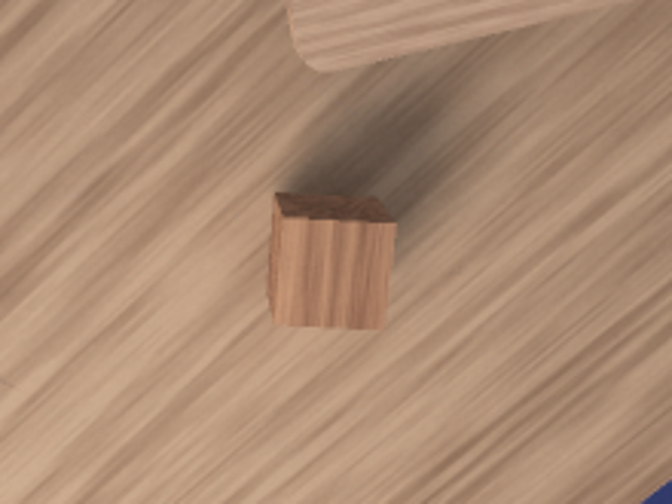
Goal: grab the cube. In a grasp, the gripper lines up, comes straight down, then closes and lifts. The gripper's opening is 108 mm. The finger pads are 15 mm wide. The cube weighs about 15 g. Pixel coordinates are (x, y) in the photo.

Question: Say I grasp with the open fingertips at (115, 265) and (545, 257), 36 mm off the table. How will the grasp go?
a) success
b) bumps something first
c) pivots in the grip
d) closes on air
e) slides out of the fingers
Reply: d
